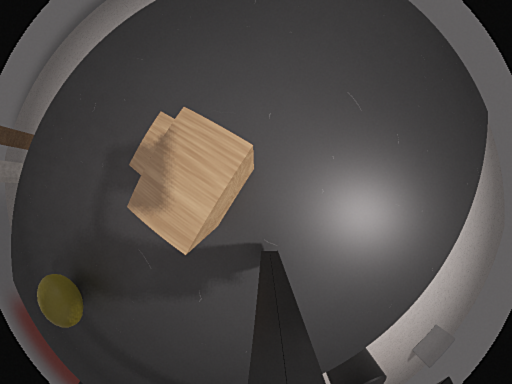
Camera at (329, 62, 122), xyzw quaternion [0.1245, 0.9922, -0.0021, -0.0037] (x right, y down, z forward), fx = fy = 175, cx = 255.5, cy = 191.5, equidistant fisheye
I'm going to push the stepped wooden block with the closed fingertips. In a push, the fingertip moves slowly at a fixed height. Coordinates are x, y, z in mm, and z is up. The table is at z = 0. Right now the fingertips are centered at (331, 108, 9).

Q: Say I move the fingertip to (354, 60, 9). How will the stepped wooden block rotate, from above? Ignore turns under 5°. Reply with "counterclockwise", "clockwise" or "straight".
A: straight

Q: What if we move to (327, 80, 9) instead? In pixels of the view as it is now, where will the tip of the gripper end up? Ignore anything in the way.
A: (264, 219)
